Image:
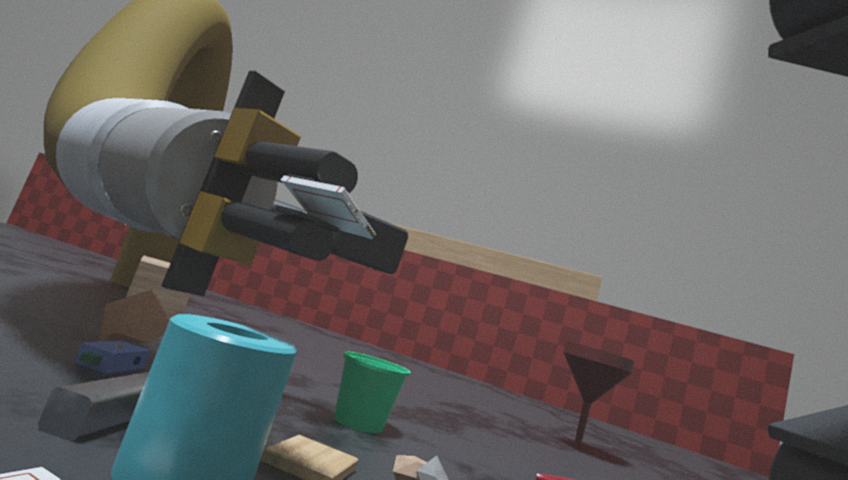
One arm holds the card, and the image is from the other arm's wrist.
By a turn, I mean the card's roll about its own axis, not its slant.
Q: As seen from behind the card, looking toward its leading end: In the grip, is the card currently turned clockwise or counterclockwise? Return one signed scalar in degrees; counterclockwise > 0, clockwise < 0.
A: 23
